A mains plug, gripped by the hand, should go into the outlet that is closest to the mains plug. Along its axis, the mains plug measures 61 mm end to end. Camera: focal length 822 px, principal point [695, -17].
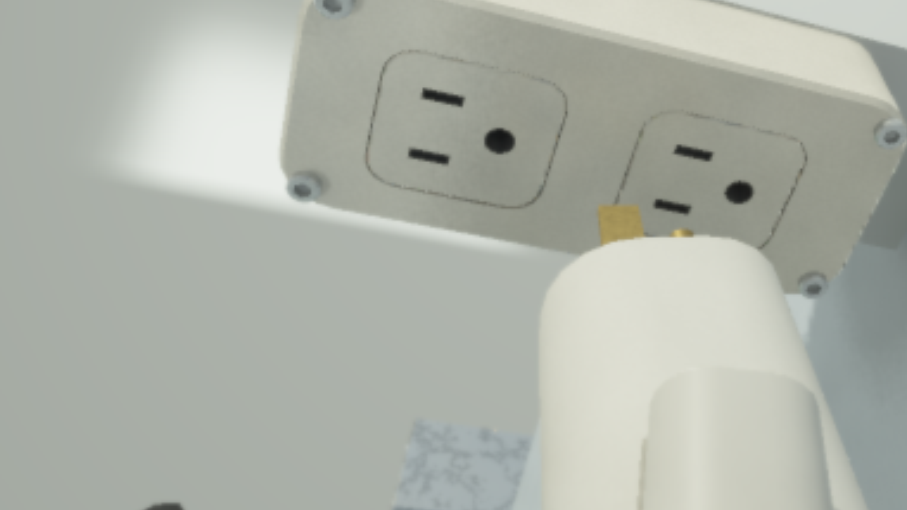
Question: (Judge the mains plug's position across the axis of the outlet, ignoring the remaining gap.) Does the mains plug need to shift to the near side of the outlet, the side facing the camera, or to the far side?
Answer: far

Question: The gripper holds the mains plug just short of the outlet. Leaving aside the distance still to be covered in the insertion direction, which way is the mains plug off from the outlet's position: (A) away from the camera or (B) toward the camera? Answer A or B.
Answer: B

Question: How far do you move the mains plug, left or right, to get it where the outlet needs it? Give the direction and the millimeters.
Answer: 11.7 mm right

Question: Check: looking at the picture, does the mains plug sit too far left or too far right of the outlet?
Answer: Too far left

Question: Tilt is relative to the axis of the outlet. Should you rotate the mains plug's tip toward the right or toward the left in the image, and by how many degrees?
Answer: Toward the right, 7°

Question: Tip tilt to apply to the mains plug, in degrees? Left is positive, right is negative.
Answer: -7°

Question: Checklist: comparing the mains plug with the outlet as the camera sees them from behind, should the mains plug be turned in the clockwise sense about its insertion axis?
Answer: Yes

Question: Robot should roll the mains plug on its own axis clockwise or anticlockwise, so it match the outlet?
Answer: clockwise
